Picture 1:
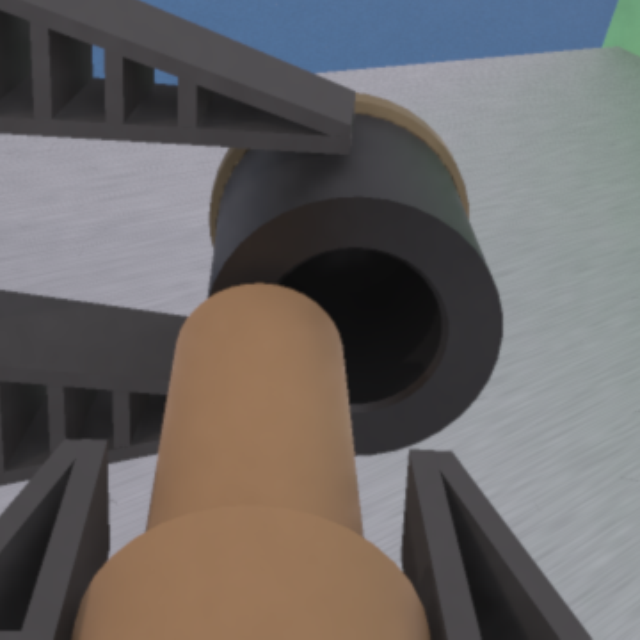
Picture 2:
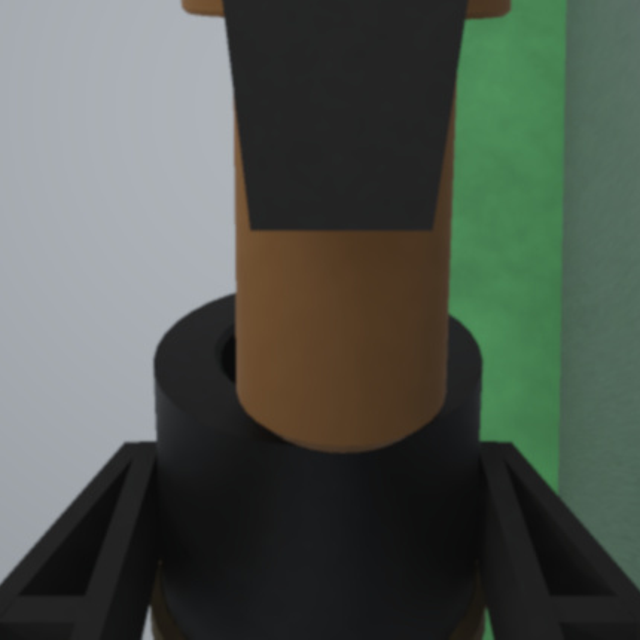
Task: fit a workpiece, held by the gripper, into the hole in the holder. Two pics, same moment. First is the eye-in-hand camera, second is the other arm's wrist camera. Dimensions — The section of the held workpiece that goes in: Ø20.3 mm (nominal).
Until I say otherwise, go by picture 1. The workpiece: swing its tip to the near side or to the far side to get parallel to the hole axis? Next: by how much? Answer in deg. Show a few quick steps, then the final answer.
Tip at (259, 346)
30 mm back along its center line: (253, 558)
If it were straight, that would be at (252, 556)
The difference has a component of 1.9 px to the far side
At about 8.86 px/mm, that's 1.9 / 8.86 = 0.2 mm
Its back end leans asin(0.2 / 30) = 0° that way
Answer: 0°
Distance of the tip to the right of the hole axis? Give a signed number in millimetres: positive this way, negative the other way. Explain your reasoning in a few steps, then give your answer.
Tip at (259, 346), hole at (353, 332)
Gap along the axis ≈ 0.2 mm
Pushed straight in, it lands at (259, 345)
Its miss has a component of 94.2 px left
Scale that way ≈ 8.11 px/mm
Offset = 94.2 / 8.11 = 11.6 mm
Answer: -11.6
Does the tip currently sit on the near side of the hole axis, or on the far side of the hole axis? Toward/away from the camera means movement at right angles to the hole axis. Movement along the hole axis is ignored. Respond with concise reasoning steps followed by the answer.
Picture 1: tip at (259, 346), hole at (353, 332)
Picture 2: tip at (340, 401), hole at (318, 346)
Let g be the gap along the axis, d the offset away from picture 1's camera, and s the offset to the right in picture 1
s ≈ -11.6 mm
In picture 1 it looks 0.5 mm out along the axis: 0.58 g + 0.81 d + 0.07 s = 0.5
In picture 2 it looks -5.2 mm out along the axis: 0.88 g + 0.03 d + 0.47 s = -5.2
Solving: g = 0.2 mm, d = 1.5 mm
Answer: Far side
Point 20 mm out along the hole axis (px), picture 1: (368, 454)
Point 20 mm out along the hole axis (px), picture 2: (318, 176)
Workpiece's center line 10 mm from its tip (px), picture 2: (341, 305)
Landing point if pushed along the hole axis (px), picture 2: (340, 403)
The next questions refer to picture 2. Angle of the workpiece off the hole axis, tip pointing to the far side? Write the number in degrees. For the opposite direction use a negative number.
0
